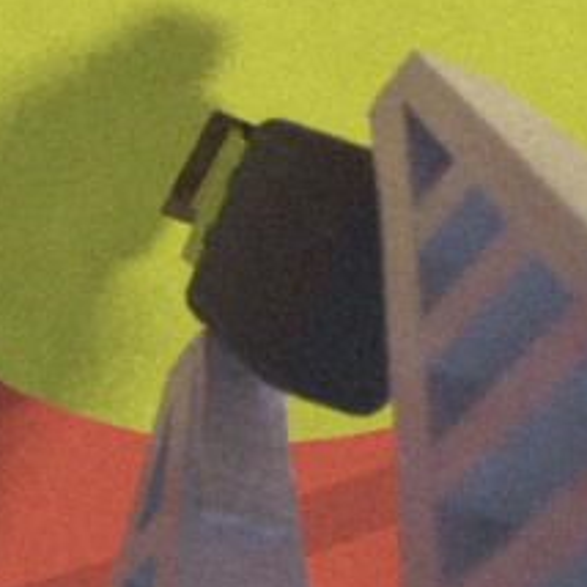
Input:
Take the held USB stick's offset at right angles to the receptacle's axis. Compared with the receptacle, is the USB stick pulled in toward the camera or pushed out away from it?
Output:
Pulled in

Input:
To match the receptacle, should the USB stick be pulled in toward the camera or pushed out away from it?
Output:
Pushed out

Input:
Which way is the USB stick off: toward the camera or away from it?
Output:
Toward the camera, 3.2 mm.

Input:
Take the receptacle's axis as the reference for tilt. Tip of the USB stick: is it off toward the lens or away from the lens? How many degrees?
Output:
Away from the lens, 16.9°

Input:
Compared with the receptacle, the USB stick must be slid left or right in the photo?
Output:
Left

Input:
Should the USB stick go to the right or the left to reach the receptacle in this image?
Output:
The left

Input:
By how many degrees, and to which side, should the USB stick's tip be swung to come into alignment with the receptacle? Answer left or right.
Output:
11.5 degrees, right
